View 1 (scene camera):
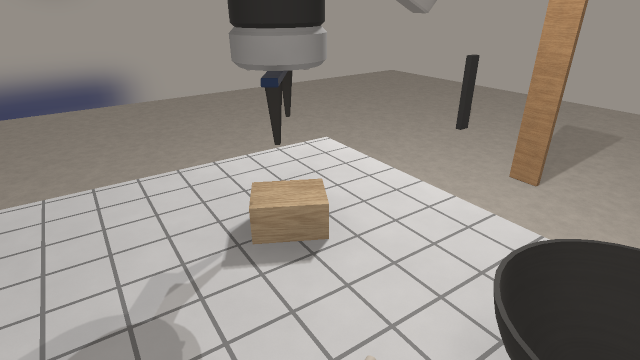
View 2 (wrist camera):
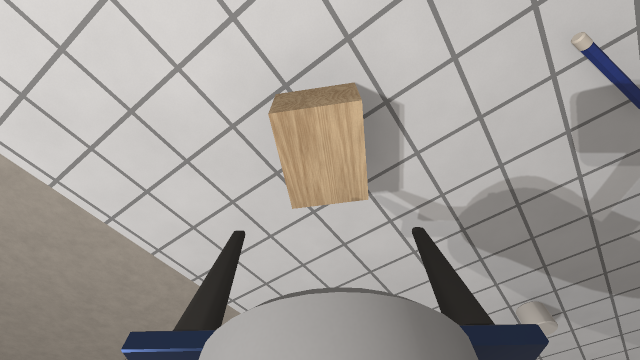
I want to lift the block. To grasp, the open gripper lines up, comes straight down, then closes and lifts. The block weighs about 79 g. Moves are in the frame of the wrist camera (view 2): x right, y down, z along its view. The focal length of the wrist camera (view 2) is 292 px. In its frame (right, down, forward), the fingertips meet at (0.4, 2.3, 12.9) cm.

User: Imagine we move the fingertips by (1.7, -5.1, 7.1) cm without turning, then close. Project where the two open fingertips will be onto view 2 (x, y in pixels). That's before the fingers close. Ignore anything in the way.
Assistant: (296, 139) and (404, 138)

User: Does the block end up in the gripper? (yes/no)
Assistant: no
